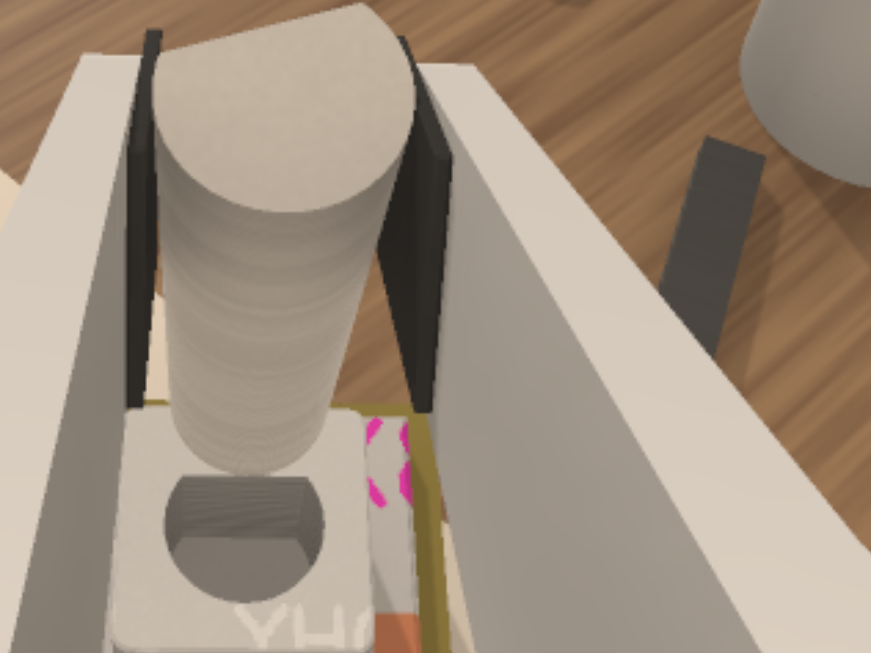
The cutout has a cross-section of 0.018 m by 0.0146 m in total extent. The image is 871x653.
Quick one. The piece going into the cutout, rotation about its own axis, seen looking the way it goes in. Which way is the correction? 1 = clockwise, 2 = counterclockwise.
1

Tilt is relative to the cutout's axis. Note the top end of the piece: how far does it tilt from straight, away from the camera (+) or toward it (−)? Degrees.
-10°

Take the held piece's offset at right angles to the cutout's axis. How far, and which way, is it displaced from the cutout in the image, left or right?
0.7 mm left

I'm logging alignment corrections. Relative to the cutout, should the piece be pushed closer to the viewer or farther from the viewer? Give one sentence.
It should be pushed closer to the viewer.

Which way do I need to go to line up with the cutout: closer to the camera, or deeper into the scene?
Closer to the camera.
